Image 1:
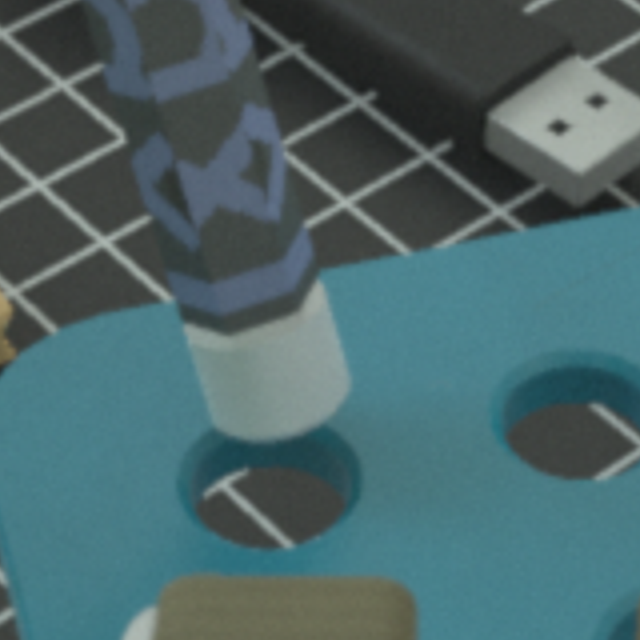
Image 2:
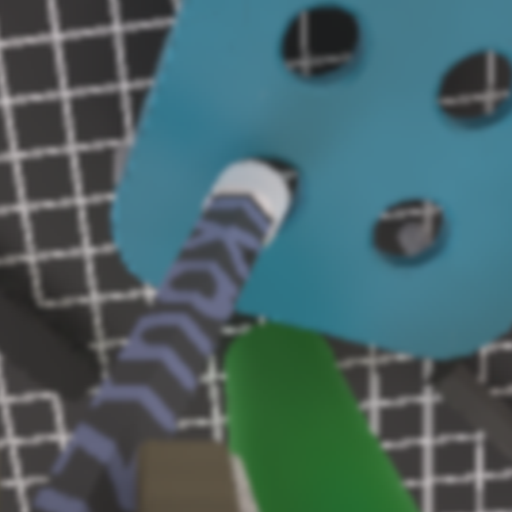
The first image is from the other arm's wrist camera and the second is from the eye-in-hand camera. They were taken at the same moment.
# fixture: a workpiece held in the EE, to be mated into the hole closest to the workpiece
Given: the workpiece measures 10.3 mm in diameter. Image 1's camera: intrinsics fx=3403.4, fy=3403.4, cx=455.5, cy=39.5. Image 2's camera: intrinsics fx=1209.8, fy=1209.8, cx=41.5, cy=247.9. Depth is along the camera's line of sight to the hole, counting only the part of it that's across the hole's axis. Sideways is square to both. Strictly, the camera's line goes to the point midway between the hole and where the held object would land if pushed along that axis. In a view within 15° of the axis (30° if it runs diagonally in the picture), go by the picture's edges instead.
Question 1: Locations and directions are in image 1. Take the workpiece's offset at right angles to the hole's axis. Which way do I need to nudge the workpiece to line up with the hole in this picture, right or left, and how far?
Left, 1.2 mm

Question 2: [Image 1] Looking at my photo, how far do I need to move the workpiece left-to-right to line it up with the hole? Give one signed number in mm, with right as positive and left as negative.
-1.2 mm

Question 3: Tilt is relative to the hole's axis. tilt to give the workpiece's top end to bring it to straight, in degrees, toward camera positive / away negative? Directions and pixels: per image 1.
+17°

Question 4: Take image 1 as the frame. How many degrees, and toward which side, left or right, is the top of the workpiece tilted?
13 degrees, left

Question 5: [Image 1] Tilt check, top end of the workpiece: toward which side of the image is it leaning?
Left

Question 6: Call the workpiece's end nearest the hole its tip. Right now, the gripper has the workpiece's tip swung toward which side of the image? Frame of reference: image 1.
Right

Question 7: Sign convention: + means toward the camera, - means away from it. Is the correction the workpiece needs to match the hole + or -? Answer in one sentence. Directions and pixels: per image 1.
The correction is +.

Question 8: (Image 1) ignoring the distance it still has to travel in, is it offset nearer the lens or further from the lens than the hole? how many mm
further from the lens, 3.1 mm

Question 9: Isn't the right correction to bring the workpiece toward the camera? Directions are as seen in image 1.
Yes
